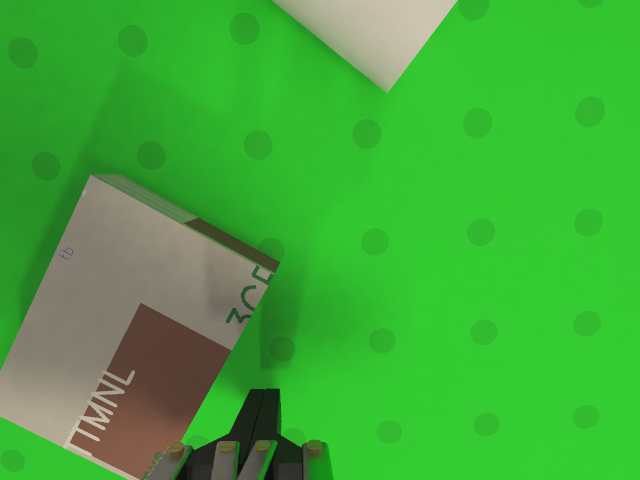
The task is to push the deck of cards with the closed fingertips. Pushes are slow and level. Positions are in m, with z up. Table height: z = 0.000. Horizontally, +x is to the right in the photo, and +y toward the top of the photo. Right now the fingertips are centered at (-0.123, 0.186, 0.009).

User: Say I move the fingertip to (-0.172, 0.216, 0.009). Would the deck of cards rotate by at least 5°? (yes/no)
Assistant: no
